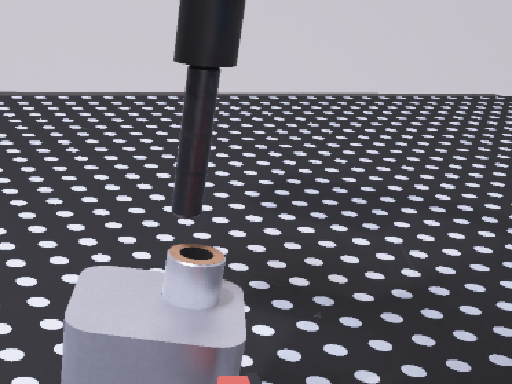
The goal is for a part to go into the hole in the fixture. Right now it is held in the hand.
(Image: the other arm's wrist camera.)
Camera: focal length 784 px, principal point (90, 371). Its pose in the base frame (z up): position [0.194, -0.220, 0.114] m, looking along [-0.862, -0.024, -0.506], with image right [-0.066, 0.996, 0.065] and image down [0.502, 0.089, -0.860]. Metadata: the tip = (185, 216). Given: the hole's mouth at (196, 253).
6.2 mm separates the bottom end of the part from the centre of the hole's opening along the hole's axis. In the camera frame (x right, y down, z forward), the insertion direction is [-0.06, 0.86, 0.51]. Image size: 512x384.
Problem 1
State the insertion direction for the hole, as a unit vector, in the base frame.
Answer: [0.00, 0.00, -1.00]
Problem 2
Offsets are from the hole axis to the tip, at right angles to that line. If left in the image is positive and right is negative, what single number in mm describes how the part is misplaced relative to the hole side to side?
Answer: +3 mm
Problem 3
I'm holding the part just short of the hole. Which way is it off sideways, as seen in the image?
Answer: Left.
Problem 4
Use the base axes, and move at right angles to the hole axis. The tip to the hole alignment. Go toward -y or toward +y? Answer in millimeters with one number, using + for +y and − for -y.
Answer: 3
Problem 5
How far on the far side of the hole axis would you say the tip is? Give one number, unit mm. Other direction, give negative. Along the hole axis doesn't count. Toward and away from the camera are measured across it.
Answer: 5
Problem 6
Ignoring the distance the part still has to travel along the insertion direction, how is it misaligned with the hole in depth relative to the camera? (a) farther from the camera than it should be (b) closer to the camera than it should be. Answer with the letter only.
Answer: a
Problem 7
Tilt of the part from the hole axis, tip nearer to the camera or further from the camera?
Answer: nearer
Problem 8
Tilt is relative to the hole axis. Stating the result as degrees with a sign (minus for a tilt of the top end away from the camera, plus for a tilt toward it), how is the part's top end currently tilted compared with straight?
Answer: -2°
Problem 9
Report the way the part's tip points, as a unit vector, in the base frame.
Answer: [0.04, 0.00, -1.00]
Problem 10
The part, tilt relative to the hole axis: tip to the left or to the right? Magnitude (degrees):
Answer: 0 deg
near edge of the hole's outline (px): (195, 260)
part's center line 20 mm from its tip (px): (198, 117)
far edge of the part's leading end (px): (186, 213)
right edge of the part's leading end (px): (196, 217)
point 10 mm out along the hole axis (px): (203, 207)
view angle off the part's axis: 73 deg
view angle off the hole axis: 69 deg
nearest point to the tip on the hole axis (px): (200, 225)
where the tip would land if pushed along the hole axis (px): (182, 244)
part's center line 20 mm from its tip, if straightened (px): (198, 117)
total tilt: 2 deg
